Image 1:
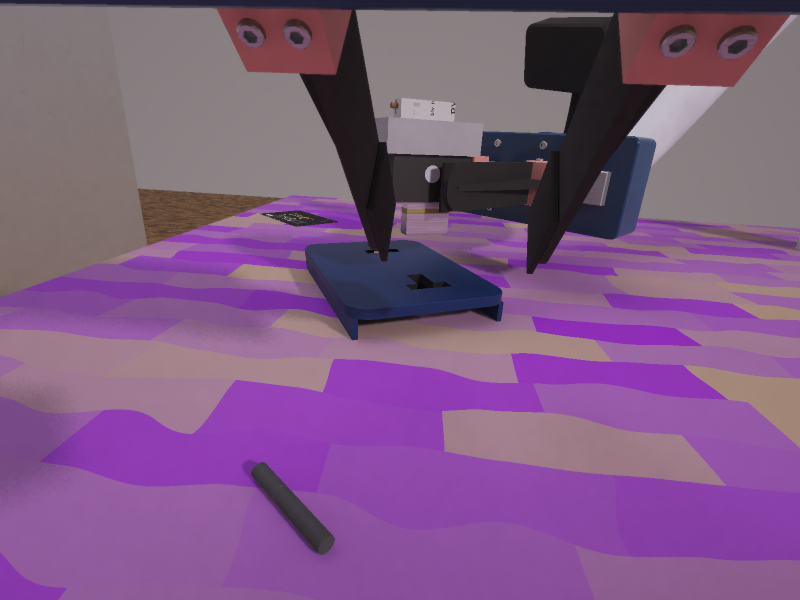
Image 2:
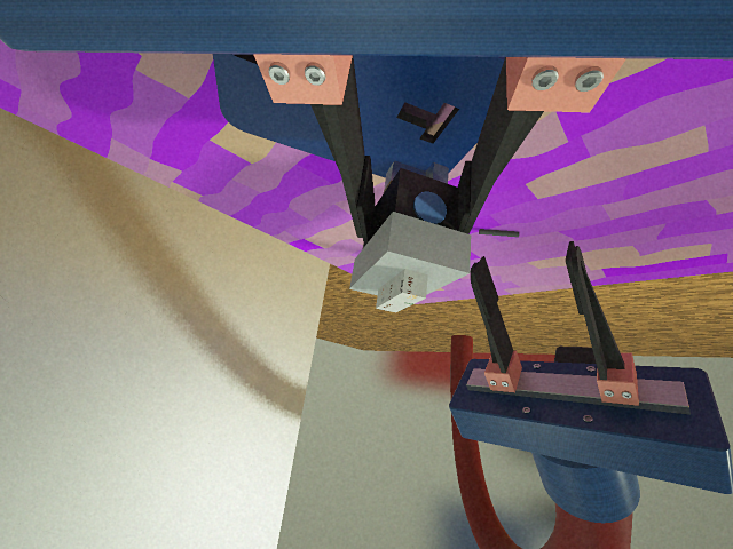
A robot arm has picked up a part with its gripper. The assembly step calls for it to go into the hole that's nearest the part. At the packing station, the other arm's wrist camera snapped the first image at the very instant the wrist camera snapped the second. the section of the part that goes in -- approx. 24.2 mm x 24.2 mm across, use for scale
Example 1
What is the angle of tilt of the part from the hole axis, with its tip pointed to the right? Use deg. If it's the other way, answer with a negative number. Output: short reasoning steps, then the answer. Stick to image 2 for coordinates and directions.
Tip at (413, 173)
50 mm back along its center line: (402, 269)
If it were straight, that would be at (403, 269)
The difference has a component of 1.3 px to the left
At about 2.35 px/mm, that's 1.3 / 2.35 = 0.6 mm
Its tail end leans asin(0.6 / 50) = 1° that way, so its tip points to the right
So: 1
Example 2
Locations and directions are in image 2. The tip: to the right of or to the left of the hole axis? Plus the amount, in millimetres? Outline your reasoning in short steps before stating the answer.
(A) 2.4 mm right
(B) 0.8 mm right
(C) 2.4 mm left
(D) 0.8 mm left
Tip at (413, 173), hole at (423, 119)
Gap along the axis ≈ 29.8 mm
Pushed straight in, it lands at (418, 126)
Its miss has a component of 4.7 px to the left
Scale that way ≈ 1.99 px/mm
Offset = 4.7 / 1.99 = 2.4 mm
So: C
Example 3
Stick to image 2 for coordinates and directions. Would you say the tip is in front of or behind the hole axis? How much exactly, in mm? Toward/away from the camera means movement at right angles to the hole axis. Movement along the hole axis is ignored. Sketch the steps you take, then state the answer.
Image 2: tip at (413, 173), hole at (423, 119)
Image 1: tip at (417, 230), hole at (422, 280)
Let g be the gap along the axis, d the offset away from image 2's camera, and s the offset to the right in image 2
s ≈ -2.3 mm
In image 2 it looks 23.8 mm out along the axis: 0.68 g + 0.73 d + 0.01 s = 23.8
In image 1 it looks 27.7 mm out along the axis: 0.95 g - 0.24 d - 0.21 s = 27.7
Solving: g = 29.9 mm, d = 4.8 mm
So: Behind, 4.8 mm
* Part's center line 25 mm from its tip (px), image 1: (420, 184)
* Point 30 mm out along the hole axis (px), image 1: (426, 230)
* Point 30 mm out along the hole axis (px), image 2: (418, 167)
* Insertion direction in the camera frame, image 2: [0.13, -0.93, 0.34]
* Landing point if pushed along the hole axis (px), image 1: (414, 281)
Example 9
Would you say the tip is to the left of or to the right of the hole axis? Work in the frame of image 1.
Left
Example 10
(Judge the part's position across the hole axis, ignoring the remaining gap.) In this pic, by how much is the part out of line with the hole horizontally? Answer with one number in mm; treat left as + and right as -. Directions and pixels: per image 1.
+4.8 mm
